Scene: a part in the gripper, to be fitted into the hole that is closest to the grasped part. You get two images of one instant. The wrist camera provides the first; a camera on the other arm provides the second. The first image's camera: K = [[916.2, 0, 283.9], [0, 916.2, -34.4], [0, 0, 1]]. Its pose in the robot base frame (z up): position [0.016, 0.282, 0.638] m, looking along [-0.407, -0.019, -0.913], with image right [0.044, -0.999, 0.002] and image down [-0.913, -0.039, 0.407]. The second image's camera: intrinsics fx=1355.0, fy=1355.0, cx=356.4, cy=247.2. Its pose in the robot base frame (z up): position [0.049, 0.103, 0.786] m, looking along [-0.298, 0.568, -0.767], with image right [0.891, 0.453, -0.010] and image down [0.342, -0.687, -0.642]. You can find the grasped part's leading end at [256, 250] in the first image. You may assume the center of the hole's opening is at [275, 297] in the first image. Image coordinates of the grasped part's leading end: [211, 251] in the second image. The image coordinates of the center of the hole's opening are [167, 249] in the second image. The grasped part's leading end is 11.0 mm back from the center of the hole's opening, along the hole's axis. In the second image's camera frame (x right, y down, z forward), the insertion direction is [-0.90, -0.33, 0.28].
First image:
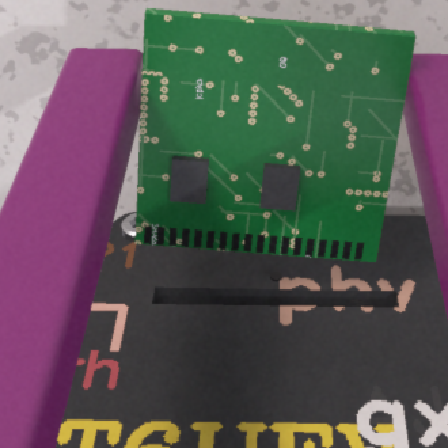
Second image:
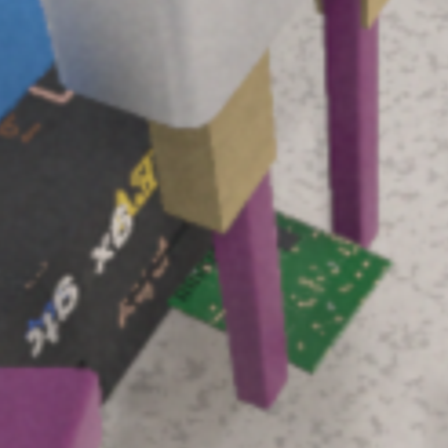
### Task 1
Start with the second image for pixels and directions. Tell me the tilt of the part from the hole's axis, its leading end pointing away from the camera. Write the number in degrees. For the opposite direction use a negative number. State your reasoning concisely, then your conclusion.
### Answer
If it were straight, the part would be seen about 68° from end-on
It's seen about 65° from end-on
Its back end leans 68 - 65 = 3° towards the camera, so its leading end points away from the camera
Final answer: 3
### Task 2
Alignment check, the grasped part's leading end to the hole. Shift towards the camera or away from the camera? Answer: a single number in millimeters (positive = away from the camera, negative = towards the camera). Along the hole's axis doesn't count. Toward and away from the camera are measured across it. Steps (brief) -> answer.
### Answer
The second image: leading end at [211, 251], hole at [167, 249]
The first image: leading end at [256, 250], hole at [275, 297]
Let g be the gap along the axis, d the offset away from the second image's camera, and s the offset downward in the second image
s ≈ -3.5 mm
In the second image it looks 10.4 mm out along the axis: 0.91 g + 0.41 d = 10.4
In the first image it looks -3.4 mm across the axis (right is positive): -0.57 d + 0.82 s = -3.4
Solving: g = 11.0 mm, d = 0.9 mm
Final answer: -0.9
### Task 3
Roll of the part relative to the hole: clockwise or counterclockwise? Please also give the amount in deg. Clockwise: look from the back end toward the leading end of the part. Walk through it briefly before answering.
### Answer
Across its leading end, its midline runs from [167, 303] to [252, 201]
Matched to the hole, that would run from [167, 303] to [252, 201]
So it's rolled about 0°
Final answer: 0°
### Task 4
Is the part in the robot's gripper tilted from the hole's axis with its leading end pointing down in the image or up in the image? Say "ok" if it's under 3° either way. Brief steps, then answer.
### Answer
Leading end at [211, 251]
30 mm back along its center line: [312, 297]
If it were straight, that would be at [316, 290]
The difference has a component of 7.8 px down in the image
At about 4.05 px/mm, that's 7.8 / 4.05 = 1.9 mm
Its back end leans asin(1.9 / 30) = 4° that way, so its leading end points up in the image
Final answer: up
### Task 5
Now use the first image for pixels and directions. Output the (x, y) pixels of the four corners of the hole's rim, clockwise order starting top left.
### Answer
[154, 287], [396, 290], [399, 307], [151, 304]
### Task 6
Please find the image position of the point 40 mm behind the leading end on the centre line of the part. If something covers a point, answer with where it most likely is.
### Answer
[279, 33]
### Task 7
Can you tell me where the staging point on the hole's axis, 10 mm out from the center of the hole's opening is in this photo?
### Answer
[276, 250]
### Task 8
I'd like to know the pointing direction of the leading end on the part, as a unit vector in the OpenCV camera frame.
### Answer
[-0.10, 0.91, 0.40]
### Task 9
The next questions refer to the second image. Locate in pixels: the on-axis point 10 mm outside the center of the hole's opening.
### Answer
[201, 262]
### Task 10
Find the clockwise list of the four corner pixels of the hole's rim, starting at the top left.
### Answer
[207, 190], [208, 199], [126, 312], [124, 302]
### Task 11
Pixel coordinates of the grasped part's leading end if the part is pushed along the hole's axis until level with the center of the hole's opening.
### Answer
[174, 237]
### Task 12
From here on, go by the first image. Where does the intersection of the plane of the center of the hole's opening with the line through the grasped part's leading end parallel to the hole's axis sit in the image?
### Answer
[255, 302]
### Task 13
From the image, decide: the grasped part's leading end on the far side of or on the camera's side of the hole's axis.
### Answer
camera's side
